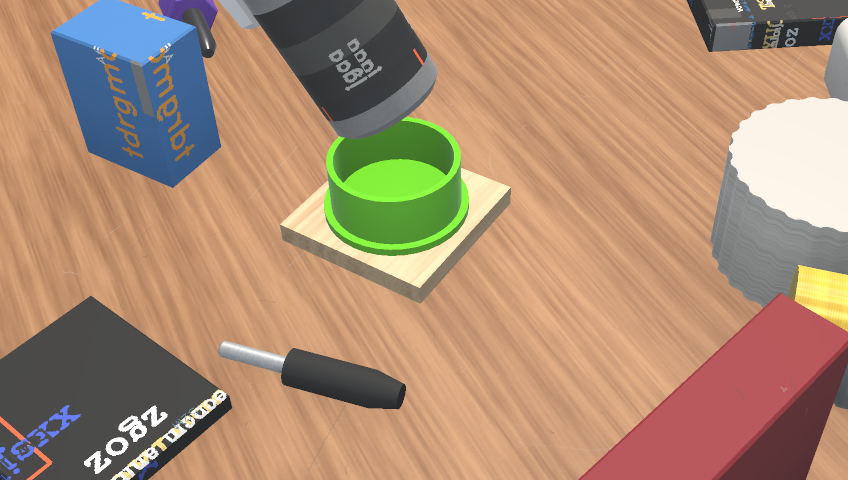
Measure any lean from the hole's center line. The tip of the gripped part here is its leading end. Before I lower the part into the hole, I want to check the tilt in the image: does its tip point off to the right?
Yes

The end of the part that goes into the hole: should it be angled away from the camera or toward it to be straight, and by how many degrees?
Away from the camera, 15°

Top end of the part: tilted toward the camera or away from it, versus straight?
Away
